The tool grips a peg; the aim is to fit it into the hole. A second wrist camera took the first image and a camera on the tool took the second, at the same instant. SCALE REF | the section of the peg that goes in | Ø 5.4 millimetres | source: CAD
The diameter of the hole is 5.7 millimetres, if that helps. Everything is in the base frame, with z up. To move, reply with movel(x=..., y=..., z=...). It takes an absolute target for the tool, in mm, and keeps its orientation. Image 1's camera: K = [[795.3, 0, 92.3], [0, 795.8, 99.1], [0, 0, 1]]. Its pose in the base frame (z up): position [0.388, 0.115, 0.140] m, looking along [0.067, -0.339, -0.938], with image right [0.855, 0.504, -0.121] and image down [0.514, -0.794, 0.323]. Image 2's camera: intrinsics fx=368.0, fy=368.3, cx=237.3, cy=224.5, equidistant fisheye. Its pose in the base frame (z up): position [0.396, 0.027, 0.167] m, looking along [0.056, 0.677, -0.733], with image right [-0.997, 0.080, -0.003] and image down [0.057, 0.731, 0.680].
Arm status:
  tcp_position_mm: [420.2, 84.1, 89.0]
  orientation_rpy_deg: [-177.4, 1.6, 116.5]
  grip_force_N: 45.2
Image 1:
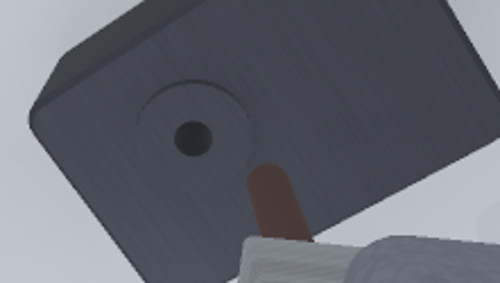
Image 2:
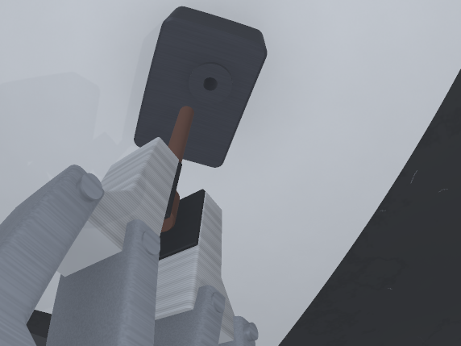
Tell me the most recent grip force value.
45.2 N
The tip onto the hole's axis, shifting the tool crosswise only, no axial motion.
movel(x=412.0, y=79.2, z=89.0)
